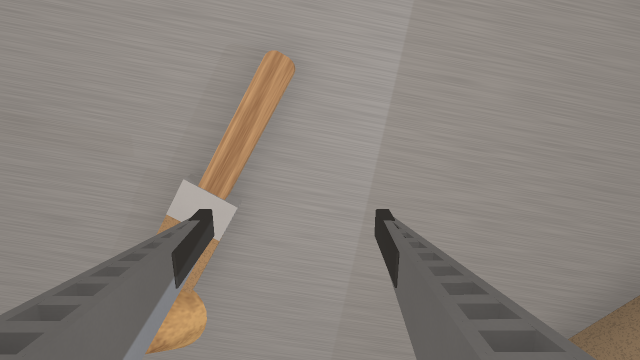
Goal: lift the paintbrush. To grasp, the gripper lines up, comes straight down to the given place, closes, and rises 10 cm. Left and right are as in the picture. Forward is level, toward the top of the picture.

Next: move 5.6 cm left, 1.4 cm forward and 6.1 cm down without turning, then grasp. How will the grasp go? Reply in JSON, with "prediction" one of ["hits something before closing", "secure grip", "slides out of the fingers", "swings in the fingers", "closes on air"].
{"prediction": "secure grip"}
